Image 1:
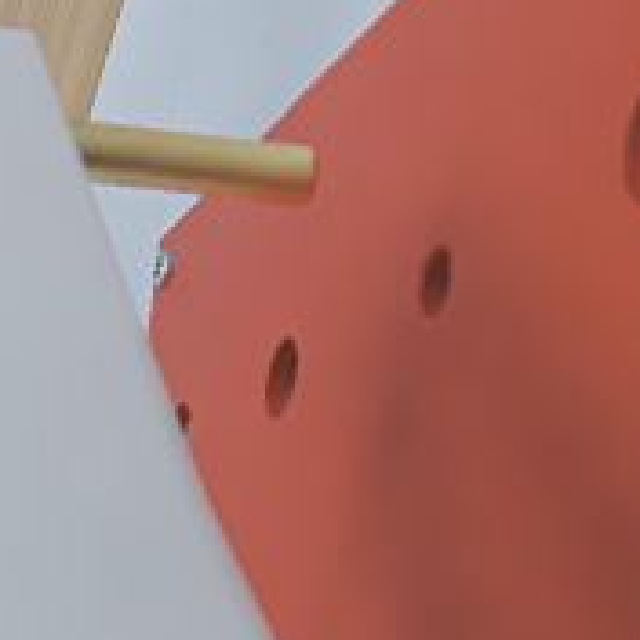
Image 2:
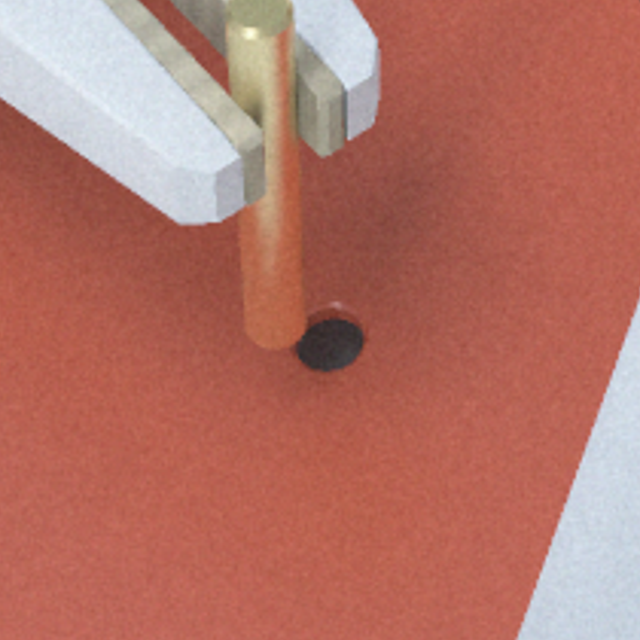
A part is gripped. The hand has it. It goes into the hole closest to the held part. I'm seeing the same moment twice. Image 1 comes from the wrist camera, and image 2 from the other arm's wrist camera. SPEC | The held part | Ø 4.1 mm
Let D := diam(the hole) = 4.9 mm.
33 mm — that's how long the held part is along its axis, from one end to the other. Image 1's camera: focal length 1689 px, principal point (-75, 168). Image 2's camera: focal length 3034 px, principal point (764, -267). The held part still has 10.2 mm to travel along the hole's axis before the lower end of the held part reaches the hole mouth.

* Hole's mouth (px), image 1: (432, 282)
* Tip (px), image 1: (310, 177)
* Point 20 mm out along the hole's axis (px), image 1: (153, 215)
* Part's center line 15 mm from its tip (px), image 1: (90, 151)
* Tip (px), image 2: (276, 326)
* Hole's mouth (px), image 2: (328, 337)
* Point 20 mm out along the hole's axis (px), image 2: (292, 190)
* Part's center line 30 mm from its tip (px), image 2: (261, 44)
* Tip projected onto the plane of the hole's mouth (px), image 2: (295, 397)
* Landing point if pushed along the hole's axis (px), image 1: (451, 212)

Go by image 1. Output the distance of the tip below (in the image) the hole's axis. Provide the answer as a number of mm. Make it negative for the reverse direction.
-4.9

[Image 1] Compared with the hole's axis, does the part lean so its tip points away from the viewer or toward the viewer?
Toward

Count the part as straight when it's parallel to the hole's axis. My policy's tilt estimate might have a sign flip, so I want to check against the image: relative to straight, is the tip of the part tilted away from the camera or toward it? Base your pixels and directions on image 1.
The tip is tilted toward the camera.

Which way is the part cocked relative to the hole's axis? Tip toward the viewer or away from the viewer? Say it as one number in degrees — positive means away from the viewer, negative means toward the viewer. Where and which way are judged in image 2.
-3

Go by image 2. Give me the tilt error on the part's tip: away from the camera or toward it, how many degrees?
Toward the camera, 3°
